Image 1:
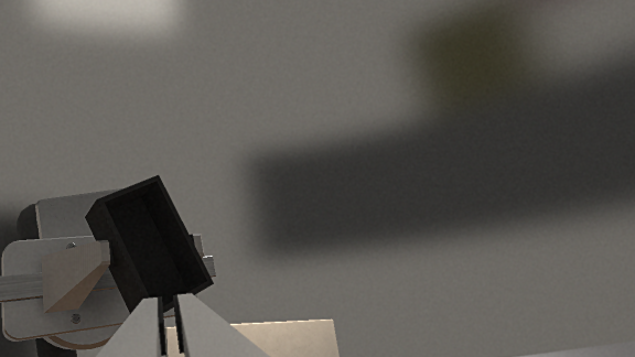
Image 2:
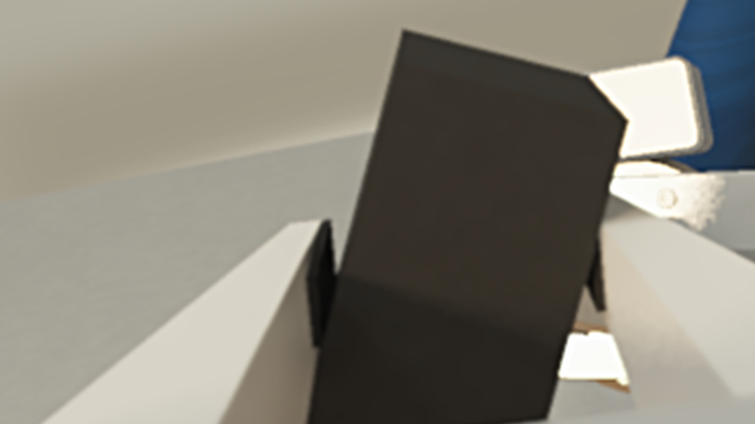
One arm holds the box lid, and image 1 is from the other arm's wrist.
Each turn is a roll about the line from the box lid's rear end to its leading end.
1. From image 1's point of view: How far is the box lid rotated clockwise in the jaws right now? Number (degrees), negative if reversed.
-20

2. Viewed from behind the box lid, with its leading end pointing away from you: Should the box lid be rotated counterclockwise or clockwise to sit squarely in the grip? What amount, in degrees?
Counterclockwise, 20°

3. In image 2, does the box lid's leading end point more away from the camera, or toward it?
Away

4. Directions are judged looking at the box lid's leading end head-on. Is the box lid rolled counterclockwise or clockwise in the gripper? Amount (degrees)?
Counterclockwise, 20°
